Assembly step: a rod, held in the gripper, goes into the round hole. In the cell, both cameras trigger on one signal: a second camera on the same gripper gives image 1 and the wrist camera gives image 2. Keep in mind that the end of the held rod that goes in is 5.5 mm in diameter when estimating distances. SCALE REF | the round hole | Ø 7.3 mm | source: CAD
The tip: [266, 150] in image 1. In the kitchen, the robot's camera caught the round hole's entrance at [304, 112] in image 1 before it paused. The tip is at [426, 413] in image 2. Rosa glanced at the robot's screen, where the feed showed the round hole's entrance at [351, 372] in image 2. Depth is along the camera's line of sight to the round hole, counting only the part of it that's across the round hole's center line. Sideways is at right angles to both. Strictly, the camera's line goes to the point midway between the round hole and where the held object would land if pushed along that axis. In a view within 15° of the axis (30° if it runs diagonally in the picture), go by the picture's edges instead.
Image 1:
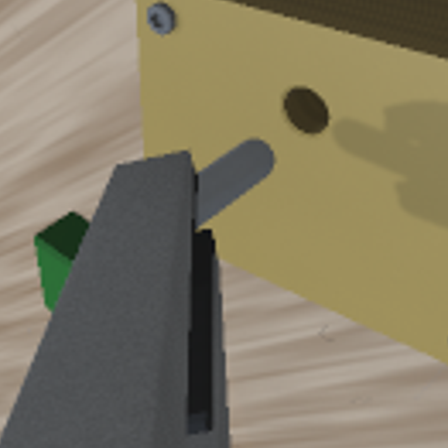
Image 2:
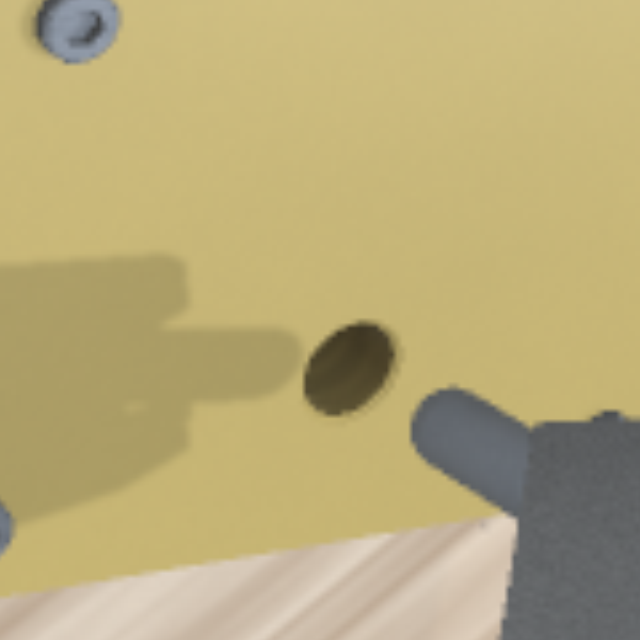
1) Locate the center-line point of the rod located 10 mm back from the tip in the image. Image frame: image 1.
[216, 186]

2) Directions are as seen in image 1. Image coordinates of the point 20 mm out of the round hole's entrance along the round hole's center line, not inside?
[223, 180]

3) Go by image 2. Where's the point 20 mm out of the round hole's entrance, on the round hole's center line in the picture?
[499, 507]

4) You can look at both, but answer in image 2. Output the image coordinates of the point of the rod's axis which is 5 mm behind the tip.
[472, 441]

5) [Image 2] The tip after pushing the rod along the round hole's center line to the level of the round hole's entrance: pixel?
[360, 353]

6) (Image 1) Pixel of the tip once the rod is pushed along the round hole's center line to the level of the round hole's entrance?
[302, 120]

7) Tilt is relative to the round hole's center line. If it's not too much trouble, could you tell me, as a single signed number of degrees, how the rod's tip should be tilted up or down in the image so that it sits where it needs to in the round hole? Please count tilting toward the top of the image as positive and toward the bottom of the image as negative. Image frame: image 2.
+7°

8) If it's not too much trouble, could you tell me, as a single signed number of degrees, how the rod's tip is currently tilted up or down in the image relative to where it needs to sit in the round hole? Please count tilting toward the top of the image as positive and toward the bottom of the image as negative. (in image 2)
-7°

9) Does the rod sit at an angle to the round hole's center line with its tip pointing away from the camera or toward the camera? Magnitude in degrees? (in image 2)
Toward, 4°

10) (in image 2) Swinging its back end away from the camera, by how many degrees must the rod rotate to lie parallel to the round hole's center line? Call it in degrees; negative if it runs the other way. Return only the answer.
-4
